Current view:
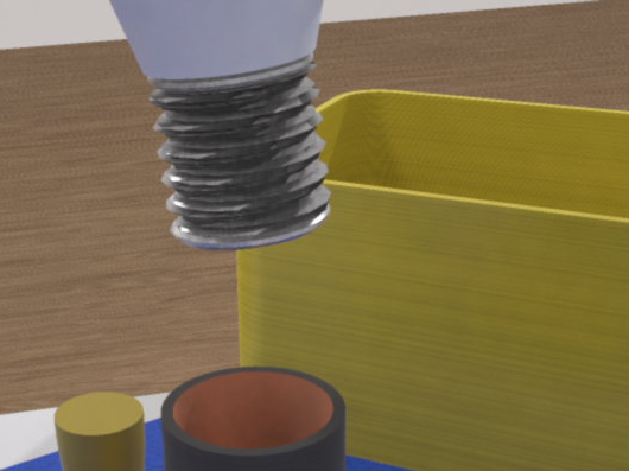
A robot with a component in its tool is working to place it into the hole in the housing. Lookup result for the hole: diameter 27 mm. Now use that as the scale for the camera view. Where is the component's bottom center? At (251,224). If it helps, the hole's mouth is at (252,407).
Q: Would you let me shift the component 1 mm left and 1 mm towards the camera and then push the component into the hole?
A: Not yet. Tilt the component's top 6° right and 3° towards the camera, pivoting on its bottom. Then make that move, and push it straight in.
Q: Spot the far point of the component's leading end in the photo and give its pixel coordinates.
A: (251,203)
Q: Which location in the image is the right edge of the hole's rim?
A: (332,405)
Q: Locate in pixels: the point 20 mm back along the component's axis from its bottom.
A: (234,98)
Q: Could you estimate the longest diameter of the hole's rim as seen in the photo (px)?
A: 159 px
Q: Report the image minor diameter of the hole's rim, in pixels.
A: 77 px
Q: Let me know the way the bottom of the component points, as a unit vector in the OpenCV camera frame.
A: [0.14, 0.91, 0.39]
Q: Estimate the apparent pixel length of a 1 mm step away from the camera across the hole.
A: 2.8
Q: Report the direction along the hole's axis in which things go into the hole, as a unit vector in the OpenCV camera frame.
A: [0.04, 0.90, 0.44]
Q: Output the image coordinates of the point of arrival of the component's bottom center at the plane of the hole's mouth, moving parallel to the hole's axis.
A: (256,406)
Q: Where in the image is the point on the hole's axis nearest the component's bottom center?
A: (247,226)
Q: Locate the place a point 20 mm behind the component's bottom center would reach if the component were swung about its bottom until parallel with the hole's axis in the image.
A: (248,99)
